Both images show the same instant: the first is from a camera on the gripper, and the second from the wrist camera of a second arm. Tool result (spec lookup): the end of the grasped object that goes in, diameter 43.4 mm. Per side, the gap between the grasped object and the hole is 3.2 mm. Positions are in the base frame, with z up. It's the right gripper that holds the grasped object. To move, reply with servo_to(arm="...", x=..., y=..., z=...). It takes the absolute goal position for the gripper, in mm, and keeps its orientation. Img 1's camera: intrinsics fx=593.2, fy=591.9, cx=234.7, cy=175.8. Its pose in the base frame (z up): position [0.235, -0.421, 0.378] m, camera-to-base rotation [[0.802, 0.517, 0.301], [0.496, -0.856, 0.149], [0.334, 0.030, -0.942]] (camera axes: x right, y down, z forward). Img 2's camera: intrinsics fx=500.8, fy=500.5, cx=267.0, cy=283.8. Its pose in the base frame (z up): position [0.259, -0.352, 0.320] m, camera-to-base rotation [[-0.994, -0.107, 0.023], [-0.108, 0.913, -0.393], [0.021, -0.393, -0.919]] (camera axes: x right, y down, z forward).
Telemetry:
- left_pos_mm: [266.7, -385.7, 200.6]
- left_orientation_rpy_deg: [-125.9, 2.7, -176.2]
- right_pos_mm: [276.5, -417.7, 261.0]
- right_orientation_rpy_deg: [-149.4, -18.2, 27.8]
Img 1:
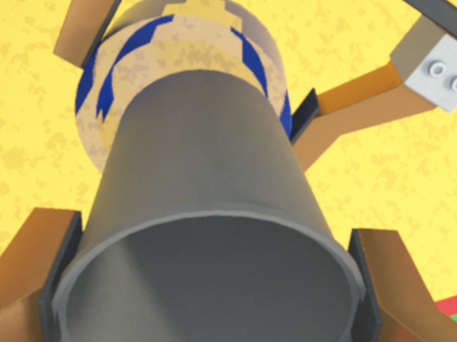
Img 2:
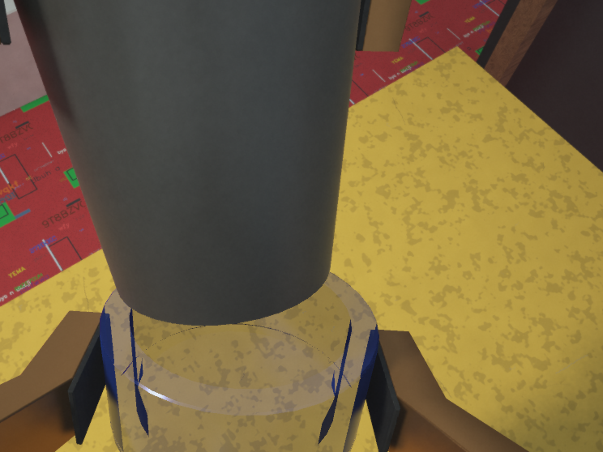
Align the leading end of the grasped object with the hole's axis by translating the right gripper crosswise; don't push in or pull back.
servo_to(arm="right", x=272.5, y=-421.2, z=258.5)
